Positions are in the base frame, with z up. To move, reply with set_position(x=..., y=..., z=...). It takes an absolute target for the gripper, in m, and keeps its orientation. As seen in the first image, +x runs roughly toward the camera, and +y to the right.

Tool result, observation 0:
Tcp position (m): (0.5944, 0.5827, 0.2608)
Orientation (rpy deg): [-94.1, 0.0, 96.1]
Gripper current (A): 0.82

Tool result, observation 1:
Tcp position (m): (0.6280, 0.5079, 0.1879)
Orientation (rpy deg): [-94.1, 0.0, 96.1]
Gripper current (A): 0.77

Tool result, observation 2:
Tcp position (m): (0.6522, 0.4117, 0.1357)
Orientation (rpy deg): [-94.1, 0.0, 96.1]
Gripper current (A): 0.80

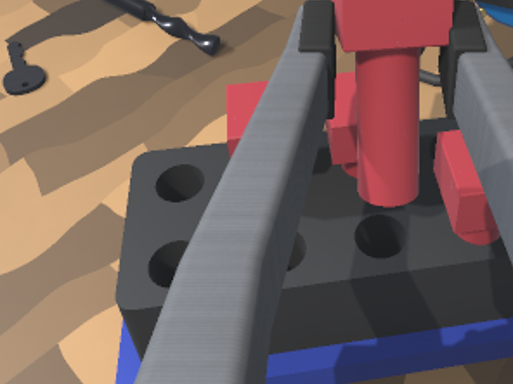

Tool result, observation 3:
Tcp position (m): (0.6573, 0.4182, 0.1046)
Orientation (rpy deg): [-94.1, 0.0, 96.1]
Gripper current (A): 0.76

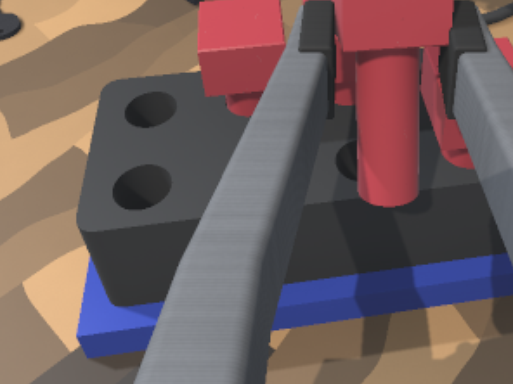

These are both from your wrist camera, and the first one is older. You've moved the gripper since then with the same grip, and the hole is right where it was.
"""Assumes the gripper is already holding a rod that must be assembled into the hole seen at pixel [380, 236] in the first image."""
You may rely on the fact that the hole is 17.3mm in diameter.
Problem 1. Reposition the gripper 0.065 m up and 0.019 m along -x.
set_position(x=0.6383, y=0.4182, z=0.1696)
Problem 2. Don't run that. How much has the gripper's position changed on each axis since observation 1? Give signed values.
(0.0293, -0.0897, -0.0833)
